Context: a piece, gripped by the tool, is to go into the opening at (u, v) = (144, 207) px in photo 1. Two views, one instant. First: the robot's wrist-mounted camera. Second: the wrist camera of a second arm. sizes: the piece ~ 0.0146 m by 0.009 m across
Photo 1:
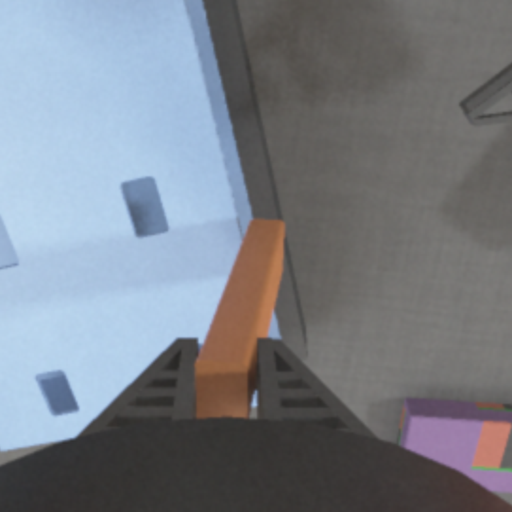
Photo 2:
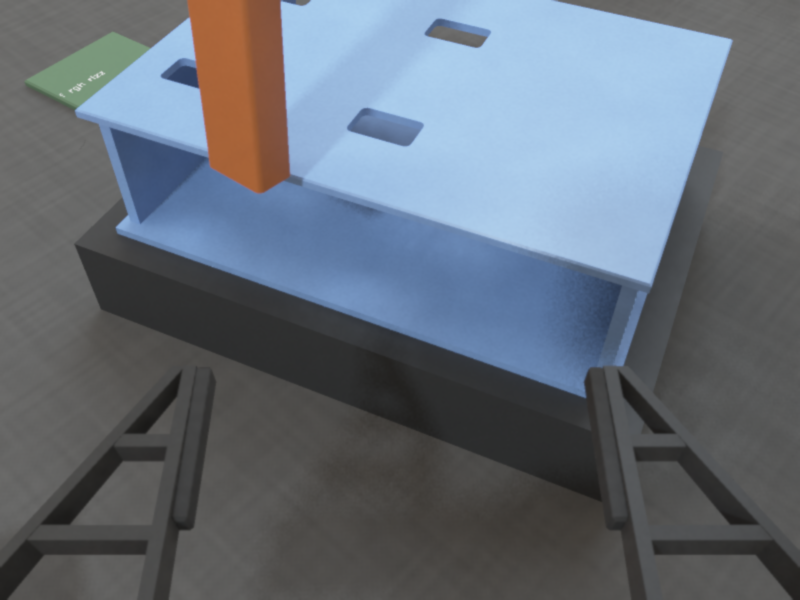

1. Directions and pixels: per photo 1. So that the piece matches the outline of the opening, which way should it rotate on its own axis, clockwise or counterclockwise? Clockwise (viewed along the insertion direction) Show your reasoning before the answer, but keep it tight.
Across its tip, its midline runs from (248, 246) to (283, 248)
Matched to the opening, that would run from (249, 250) to (283, 244)
So it's rolled about 14° clockwise
=> counterclockwise

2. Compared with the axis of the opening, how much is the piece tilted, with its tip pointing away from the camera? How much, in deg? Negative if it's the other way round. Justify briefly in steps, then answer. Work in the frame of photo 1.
Tip at (265, 247)
50 mm back along its center line: (239, 335)
If it were straight, that would be at (261, 333)
The difference has a component of 9.2 px away from the camera
At about 4.54 px/mm, that's 9.2 / 4.54 = 2.0 mm
Its rear end leans asin(2.0 / 50) = 2° that way, so its tip points toward the camera
=> -2

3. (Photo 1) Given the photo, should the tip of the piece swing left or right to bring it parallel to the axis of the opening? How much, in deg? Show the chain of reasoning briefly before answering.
Tip at (265, 247)
50 mm back along its center line: (239, 335)
If it were straight, that would be at (261, 333)
The difference has a component of 19.9 px left
At about 4.99 px/mm, that's 19.9 / 4.99 = 4.0 mm
Its rear end leans asin(4.0 / 50) = 5° that way, so its tip points right
=> left, 5°
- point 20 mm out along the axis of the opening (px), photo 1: (130, 232)
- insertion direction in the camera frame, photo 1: [0.06, -0.51, 0.86]
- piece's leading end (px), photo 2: (250, 170)
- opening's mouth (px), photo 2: (385, 126)
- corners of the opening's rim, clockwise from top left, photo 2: (363, 106), (426, 123), (408, 148), (344, 129)
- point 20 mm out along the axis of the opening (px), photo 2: (384, 42)
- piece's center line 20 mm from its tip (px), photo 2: (241, 77)
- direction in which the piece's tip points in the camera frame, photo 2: [-0.05, 0.72, 0.69]
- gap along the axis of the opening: 3.8 mm
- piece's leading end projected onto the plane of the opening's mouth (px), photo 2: (252, 185)
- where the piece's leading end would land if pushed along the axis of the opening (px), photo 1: (266, 242)

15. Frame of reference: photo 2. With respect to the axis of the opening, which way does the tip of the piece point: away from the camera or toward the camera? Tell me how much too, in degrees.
toward, 4°

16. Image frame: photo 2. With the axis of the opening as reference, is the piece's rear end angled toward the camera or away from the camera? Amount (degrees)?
away, 4°

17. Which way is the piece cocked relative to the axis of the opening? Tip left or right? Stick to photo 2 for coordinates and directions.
left

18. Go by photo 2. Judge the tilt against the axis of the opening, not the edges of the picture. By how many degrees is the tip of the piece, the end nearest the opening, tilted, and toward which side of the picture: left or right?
3° to the left
